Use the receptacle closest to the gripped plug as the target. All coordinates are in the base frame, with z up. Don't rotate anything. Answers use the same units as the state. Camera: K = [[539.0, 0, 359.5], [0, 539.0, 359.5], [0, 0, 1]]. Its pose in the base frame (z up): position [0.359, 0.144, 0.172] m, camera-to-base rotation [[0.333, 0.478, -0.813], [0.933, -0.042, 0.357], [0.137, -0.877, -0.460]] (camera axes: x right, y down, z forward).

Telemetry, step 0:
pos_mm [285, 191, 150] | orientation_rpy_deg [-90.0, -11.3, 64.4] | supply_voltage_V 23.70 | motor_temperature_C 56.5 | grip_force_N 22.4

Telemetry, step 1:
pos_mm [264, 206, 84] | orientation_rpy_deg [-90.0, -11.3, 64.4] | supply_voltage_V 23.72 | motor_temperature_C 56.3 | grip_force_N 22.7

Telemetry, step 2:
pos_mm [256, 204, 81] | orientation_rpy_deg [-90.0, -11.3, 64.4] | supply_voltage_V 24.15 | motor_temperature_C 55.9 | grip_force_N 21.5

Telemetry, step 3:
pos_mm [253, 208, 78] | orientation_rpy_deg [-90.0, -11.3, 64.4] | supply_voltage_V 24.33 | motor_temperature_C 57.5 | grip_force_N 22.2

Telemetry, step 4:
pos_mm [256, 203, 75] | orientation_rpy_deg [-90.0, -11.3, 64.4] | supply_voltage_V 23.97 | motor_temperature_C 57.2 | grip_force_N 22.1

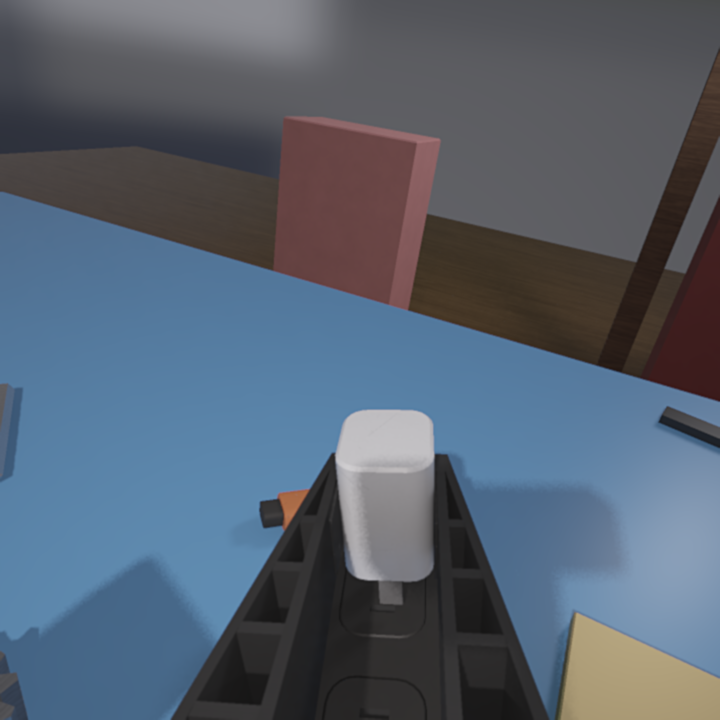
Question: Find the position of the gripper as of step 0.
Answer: [285, 191, 150]
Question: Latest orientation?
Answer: [-90.0, -11.3, 64.4]
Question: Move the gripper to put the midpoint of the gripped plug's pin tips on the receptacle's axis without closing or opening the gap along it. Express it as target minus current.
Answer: [-1, -2, -1]
